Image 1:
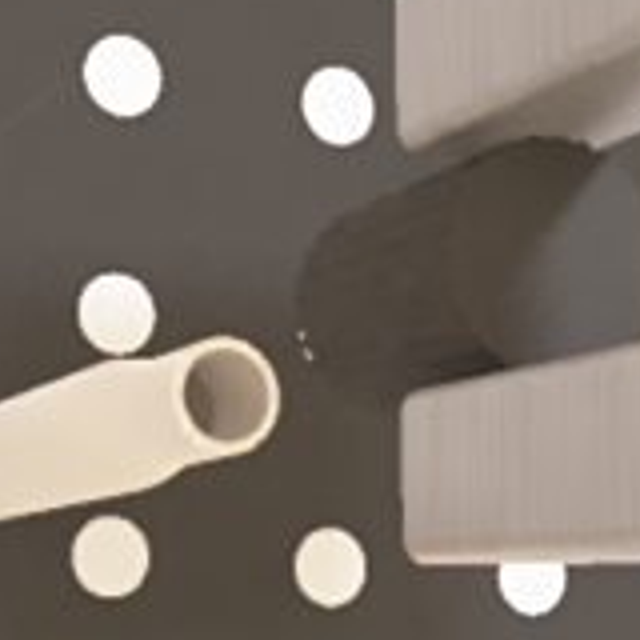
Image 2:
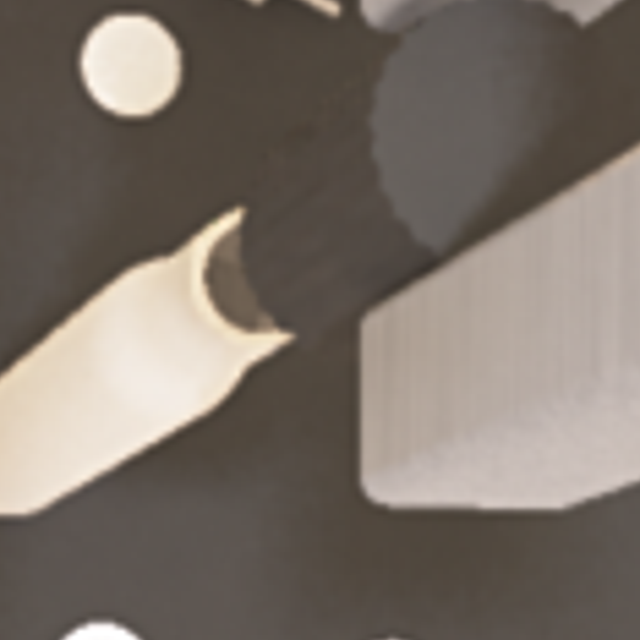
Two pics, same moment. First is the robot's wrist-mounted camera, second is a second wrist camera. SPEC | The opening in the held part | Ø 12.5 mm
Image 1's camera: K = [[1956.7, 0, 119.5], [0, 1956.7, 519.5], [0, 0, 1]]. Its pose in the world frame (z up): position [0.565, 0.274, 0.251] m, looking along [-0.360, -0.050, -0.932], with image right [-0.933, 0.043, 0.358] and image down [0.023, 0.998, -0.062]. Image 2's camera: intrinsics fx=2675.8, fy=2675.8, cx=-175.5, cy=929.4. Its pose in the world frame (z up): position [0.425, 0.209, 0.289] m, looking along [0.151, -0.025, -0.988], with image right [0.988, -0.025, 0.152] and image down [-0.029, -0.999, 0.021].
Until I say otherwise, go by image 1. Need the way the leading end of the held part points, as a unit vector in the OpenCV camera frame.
[-0.34, 0.04, 0.94]
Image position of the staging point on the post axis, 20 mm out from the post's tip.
(325, 366)
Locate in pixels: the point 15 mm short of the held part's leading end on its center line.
(489, 278)
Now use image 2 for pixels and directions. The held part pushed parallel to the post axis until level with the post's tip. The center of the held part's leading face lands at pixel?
(232, 323)
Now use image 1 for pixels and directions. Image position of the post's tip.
(226, 395)
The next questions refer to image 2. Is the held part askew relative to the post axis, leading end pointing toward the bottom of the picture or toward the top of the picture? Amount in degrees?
1° down
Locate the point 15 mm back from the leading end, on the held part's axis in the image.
(446, 177)
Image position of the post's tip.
(257, 277)
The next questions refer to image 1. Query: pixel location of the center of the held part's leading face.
(392, 308)
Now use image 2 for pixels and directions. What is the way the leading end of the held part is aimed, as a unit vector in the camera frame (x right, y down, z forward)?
[-0.17, 0.00, 0.98]
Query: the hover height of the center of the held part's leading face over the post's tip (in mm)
28
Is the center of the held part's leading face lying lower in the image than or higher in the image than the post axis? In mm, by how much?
4 mm lower
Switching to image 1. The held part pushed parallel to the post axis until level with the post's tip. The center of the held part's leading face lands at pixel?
(245, 357)
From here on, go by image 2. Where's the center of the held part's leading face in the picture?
(356, 239)
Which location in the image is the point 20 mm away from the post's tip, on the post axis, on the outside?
(346, 214)
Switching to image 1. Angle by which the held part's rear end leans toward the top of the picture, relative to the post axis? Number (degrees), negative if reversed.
-1
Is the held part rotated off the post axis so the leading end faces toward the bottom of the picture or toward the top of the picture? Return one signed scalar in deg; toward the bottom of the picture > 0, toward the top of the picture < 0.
-1
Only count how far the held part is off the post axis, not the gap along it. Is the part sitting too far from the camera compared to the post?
Yes
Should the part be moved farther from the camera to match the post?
No
